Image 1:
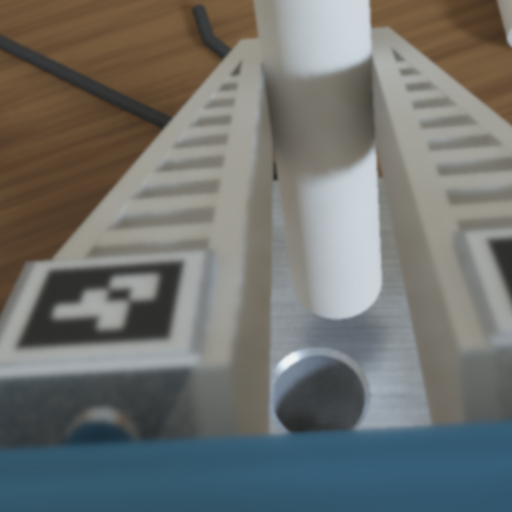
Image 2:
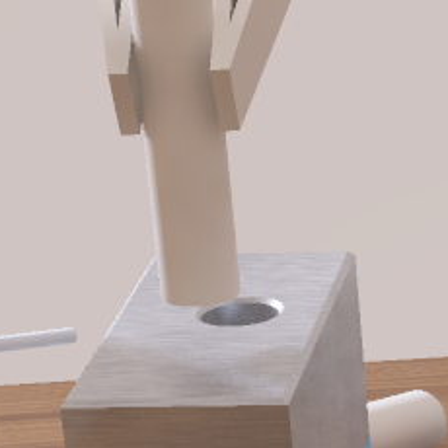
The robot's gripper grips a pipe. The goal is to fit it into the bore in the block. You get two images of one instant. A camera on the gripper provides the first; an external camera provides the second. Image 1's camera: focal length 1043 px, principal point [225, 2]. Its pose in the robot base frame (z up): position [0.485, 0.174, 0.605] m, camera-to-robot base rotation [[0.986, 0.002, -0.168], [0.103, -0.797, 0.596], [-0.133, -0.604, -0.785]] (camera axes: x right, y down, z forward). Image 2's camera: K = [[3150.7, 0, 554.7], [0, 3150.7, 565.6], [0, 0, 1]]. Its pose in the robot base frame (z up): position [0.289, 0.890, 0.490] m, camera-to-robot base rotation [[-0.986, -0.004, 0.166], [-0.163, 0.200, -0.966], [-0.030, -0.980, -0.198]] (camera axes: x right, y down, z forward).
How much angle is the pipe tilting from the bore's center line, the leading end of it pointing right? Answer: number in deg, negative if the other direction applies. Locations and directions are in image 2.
0
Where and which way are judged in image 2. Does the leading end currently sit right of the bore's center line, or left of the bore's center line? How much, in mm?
Left, 7.8 mm
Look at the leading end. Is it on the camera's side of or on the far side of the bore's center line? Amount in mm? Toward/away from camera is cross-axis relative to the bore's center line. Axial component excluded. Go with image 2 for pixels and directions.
Camera's side, 15.9 mm
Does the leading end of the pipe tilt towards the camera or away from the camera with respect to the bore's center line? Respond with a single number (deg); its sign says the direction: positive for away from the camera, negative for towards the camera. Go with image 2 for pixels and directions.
0
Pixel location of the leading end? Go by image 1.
[336, 279]
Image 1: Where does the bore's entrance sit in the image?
[318, 394]
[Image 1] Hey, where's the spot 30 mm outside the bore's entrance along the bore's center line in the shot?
[306, 296]
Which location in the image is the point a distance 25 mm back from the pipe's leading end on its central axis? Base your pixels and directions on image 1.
[328, 193]
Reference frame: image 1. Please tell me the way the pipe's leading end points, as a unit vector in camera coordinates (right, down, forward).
[0.12, 0.77, 0.63]
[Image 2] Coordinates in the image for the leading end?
[201, 293]
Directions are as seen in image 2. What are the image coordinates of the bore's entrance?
[239, 311]
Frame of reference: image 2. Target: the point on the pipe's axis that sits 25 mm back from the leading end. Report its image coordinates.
[189, 179]
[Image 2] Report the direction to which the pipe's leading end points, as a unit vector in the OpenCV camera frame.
[0.05, 0.91, 0.41]
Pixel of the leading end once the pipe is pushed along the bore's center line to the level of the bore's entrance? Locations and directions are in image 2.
[205, 339]
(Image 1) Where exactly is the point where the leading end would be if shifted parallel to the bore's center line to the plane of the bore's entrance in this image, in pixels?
[339, 311]
